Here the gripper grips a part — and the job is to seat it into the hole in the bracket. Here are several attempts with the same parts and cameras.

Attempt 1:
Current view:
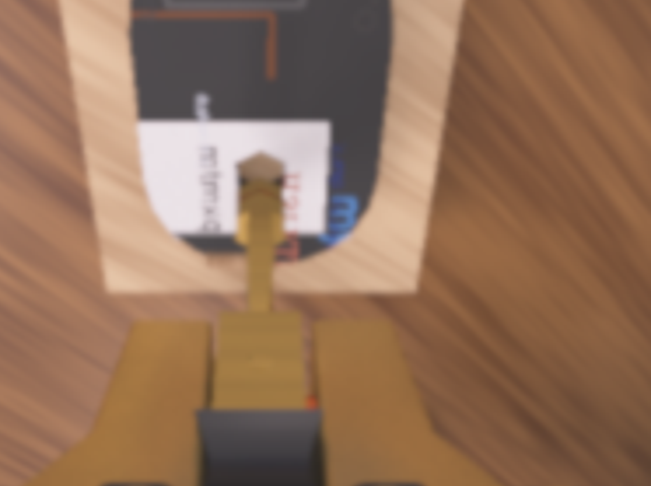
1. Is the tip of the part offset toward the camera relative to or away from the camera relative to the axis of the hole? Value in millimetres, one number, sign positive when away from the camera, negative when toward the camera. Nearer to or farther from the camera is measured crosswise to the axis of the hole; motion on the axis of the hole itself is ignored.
0.0

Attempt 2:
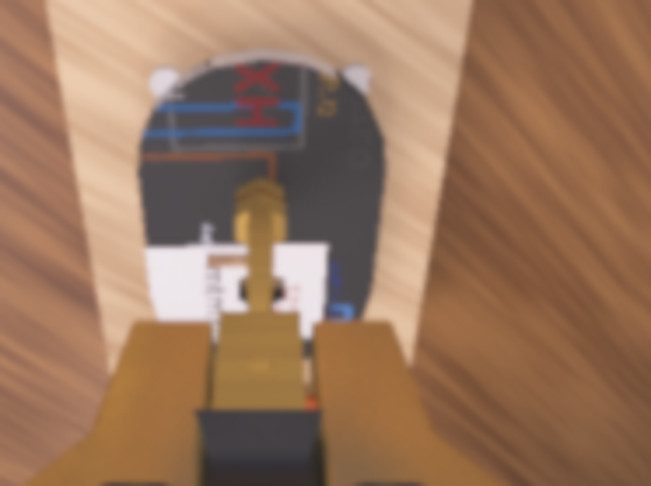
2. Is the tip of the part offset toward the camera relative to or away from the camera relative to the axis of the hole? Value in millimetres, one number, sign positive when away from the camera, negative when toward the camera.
-20.7

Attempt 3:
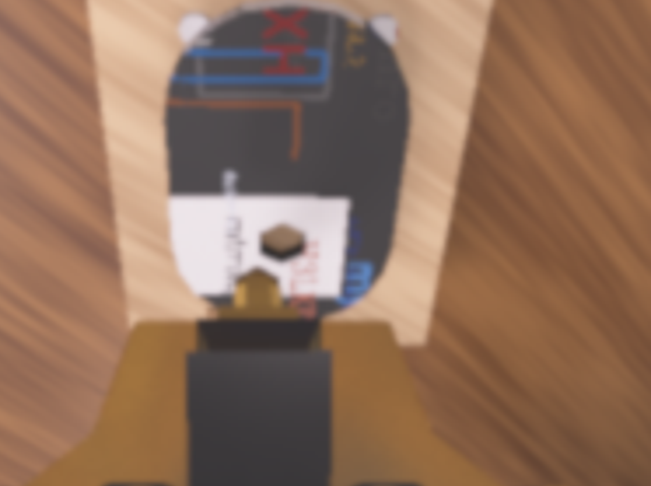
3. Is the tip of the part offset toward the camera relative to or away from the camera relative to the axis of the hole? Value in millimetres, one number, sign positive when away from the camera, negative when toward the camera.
1.6

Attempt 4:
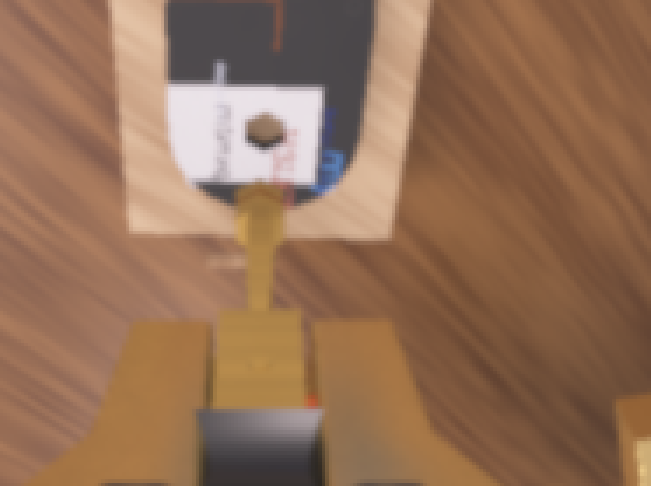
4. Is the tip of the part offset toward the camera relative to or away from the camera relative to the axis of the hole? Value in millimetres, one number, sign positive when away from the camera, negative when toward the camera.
-6.8

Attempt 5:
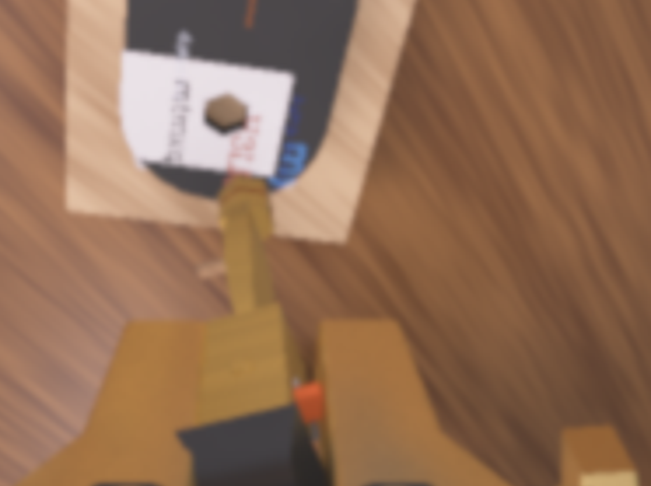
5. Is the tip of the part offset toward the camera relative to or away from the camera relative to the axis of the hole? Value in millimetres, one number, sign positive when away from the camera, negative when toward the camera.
0.5

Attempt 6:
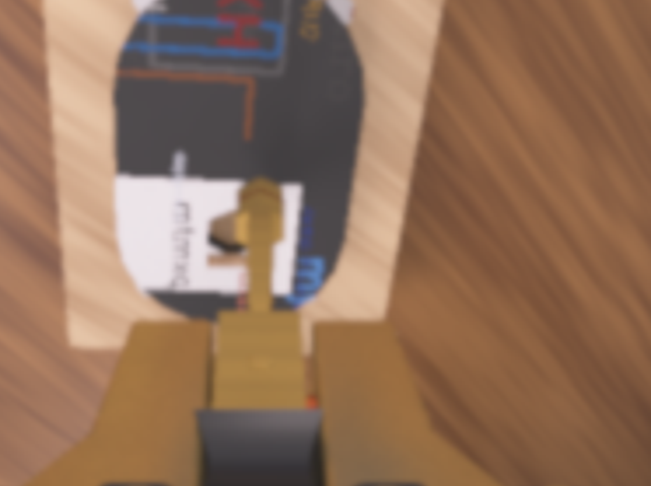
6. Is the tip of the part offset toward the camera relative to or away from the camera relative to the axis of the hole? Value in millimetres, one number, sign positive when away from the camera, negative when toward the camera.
-9.6
